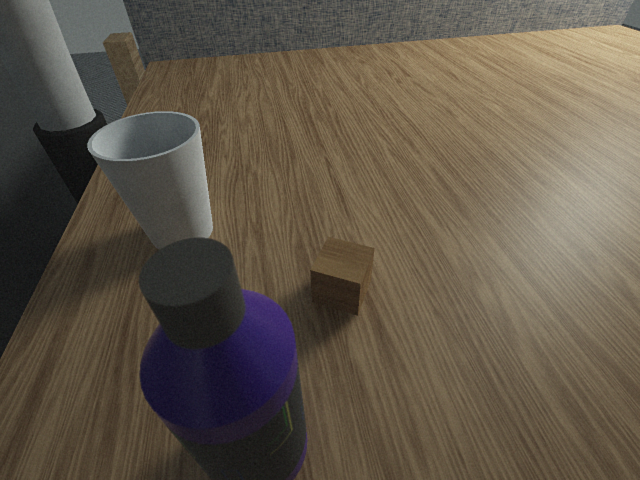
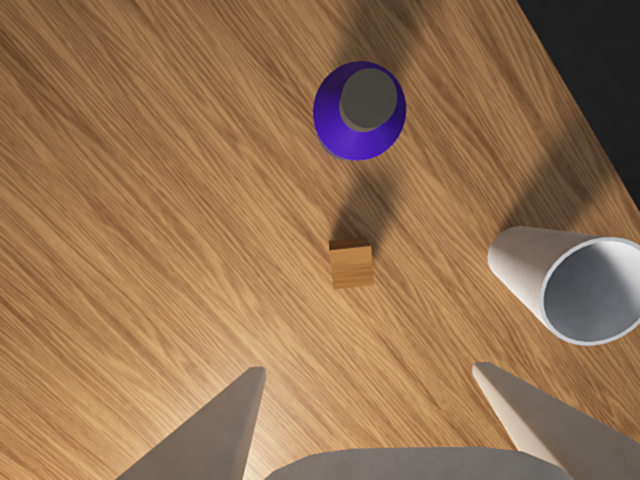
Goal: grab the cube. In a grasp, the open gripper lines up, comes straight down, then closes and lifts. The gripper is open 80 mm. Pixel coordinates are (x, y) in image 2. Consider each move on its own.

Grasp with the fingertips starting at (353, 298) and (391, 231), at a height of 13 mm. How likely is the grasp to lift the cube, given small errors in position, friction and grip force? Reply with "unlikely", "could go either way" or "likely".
unlikely

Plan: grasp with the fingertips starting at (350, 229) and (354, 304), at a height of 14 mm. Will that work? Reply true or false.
true

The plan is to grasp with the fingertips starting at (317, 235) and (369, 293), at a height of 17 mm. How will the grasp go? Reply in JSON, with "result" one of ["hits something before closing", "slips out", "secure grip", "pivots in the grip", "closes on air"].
{"result": "secure grip"}

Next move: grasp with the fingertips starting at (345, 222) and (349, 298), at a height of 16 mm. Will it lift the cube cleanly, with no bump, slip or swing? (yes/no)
yes

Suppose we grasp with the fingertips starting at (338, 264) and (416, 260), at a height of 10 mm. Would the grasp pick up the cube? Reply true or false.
false

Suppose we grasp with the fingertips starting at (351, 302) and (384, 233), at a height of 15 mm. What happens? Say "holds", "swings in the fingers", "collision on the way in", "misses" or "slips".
slips

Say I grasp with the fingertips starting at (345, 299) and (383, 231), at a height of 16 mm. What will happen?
It slips out as the fingers close.

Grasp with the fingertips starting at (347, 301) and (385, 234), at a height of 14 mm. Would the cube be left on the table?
Yes.

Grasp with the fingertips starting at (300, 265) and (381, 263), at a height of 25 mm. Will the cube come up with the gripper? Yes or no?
Yes

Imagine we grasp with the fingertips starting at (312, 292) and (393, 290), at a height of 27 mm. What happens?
The fingers miss it, and close on air.
